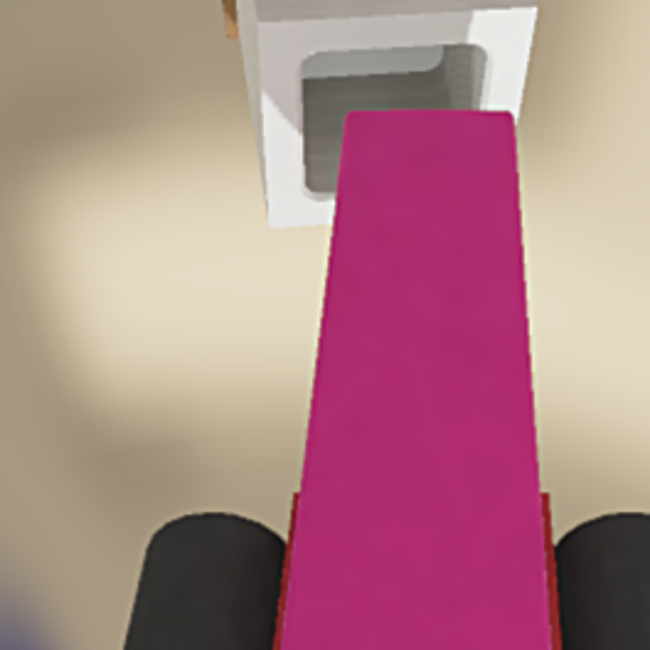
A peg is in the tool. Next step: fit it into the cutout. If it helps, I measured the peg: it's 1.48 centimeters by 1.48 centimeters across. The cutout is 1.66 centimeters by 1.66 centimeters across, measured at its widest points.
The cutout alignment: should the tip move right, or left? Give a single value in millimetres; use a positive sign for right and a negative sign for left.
-2

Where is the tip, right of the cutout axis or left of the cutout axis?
right

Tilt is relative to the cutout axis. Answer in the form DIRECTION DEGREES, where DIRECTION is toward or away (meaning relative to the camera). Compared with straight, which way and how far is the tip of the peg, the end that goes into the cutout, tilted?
away 17

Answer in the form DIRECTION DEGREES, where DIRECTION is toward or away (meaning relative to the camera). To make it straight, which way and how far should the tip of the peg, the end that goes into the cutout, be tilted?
toward 17

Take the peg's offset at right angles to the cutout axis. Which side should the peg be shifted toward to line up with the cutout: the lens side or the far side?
the lens side

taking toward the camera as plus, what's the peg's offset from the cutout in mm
-1 mm

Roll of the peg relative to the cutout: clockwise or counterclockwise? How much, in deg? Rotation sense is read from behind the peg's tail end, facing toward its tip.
counterclockwise, 4 degrees

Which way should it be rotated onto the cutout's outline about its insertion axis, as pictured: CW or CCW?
CW

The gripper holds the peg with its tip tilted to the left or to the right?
The tip is tilted to the right.

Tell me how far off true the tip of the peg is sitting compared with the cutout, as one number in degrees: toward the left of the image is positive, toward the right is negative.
-8°

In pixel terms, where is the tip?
[430, 187]

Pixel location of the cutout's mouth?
[392, 126]

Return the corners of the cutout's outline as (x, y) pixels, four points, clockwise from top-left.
[301, 56], [490, 45], [470, 186], [304, 199]

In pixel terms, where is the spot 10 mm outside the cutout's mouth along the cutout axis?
[410, 207]

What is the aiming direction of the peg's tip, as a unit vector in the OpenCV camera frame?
[0.01, -0.74, 0.67]

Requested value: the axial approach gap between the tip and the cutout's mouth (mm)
8 mm

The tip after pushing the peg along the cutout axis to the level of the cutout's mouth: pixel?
[416, 128]

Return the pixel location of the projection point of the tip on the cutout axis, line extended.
[406, 186]

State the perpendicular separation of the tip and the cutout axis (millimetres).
2 mm
